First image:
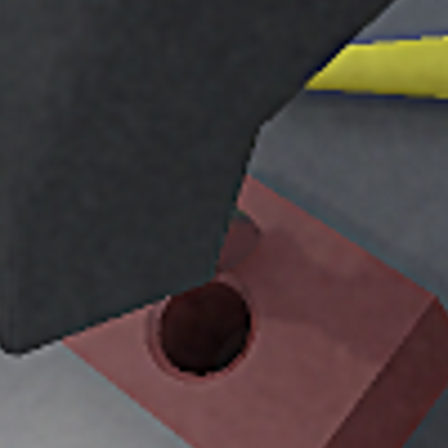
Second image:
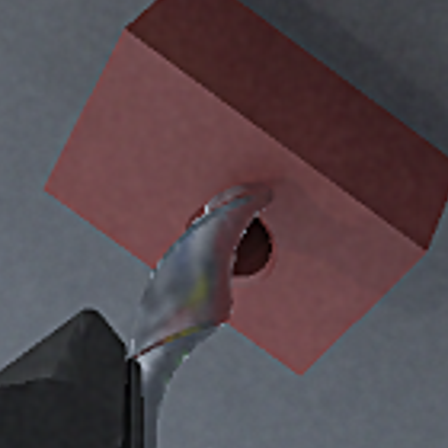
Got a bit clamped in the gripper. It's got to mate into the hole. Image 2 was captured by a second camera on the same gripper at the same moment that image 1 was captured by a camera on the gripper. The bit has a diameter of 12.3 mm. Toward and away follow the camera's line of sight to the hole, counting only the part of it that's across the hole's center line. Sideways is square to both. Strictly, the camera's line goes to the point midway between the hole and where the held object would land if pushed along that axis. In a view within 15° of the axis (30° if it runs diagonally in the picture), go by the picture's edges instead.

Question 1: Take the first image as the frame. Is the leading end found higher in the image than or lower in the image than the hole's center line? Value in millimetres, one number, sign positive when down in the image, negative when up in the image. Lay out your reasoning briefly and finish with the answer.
Leading end at (219, 252), hole at (200, 324)
Gap along the axis ≈ 2.0 mm
Pushed straight in, it lands at (224, 256)
Its miss has a component of 64.1 px up in the image
Scale that way ≈ 7.27 px/mm
Offset = 64.1 / 7.27 = 8.8 mm
Answer: -8.8
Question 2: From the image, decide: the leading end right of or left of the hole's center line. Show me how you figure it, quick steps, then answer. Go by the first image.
Leading end at (219, 252), hole at (200, 324)
Gap along the axis ≈ 2.0 mm
Pushed straight in, it lands at (224, 256)
Its miss has a component of 26.2 px right
Scale that way ≈ 7.27 px/mm
Offset = 26.2 / 7.27 = 3.6 mm
Answer: right
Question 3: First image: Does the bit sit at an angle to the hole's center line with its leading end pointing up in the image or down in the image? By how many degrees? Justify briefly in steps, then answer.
Leading end at (219, 252)
10 mm back along its center line: (193, 236)
If it were straight, that would be at (192, 227)
The difference has a component of 8.9 px down in the image
At about 7.58 px/mm, that's 8.9 / 7.58 = 1.2 mm
Its back end leans asin(1.2 / 10) = 7° that way, so its leading end points up in the image
Answer: 7° up
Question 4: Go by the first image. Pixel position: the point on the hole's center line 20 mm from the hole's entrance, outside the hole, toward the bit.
(141, 280)
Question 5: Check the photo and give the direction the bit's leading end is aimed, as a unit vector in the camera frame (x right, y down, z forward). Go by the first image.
[0.39, 0.18, 0.90]
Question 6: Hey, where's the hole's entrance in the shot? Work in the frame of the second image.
(229, 246)
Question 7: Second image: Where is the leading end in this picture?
(238, 202)
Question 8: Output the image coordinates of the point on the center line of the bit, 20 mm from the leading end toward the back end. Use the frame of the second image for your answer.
(195, 286)
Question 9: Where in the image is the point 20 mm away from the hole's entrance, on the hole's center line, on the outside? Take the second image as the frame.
(183, 316)
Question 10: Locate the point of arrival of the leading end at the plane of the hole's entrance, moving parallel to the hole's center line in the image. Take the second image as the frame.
(243, 196)
